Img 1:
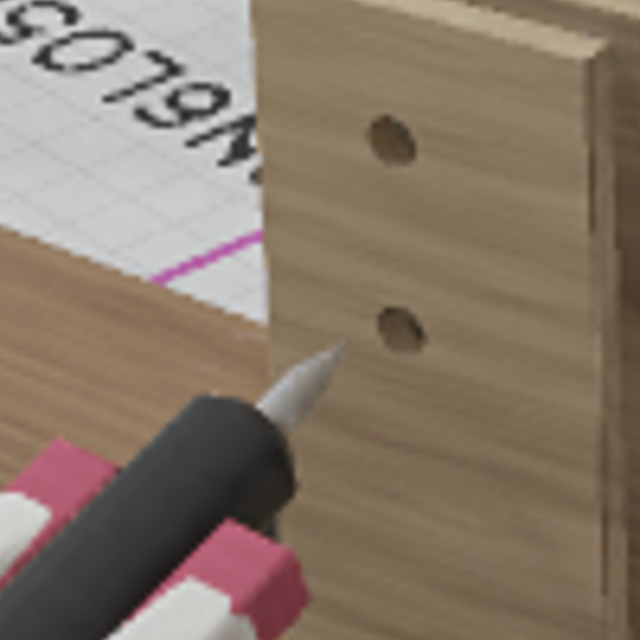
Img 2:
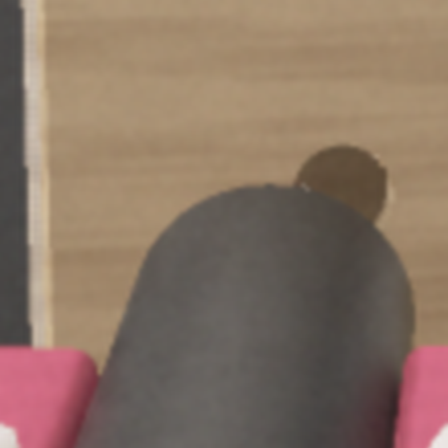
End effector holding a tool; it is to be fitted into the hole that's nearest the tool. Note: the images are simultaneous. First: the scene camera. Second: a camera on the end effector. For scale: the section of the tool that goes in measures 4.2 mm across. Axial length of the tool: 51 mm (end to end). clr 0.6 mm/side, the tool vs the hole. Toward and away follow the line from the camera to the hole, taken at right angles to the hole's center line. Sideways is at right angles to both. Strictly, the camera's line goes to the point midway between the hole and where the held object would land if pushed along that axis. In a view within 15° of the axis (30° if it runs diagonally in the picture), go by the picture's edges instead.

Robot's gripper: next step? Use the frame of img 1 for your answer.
Swing the tool's back end 7 deg toward the top of the picture and 19 deg to the near side, pivoting on its tip. Move the tool 2 mm toward the bottom of the picture and 1 mm to the near side. Then slide it straight in.
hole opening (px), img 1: (401, 332)
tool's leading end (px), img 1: (346, 344)
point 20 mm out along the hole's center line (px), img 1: (277, 428)
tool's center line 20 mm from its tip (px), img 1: (205, 486)
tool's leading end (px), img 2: (303, 191)
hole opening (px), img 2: (342, 195)
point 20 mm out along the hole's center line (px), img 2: (371, 229)
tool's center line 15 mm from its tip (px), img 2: (273, 316)
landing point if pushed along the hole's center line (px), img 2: (298, 183)
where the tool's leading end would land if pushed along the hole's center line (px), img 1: (380, 318)
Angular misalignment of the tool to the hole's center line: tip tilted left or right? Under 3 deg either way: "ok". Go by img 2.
right
